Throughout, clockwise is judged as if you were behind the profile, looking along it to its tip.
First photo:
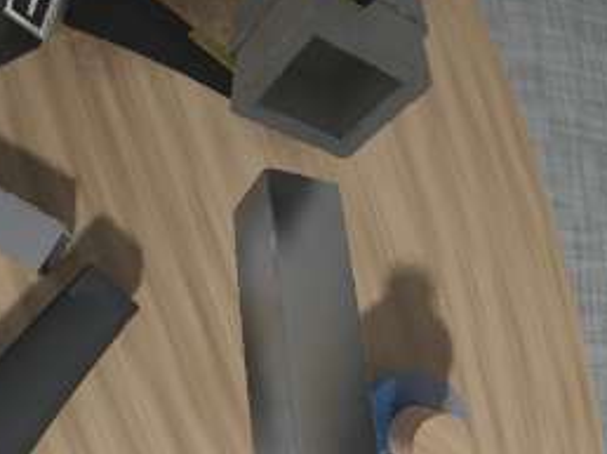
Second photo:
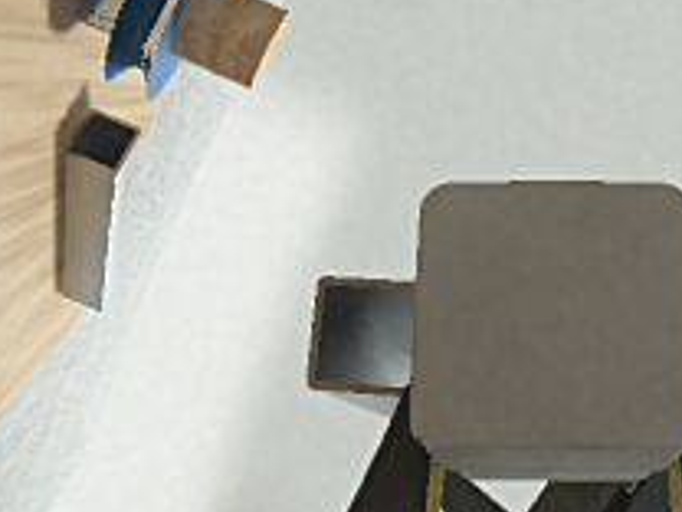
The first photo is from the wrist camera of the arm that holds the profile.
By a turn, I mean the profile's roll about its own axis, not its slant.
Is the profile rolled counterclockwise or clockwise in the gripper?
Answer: Clockwise
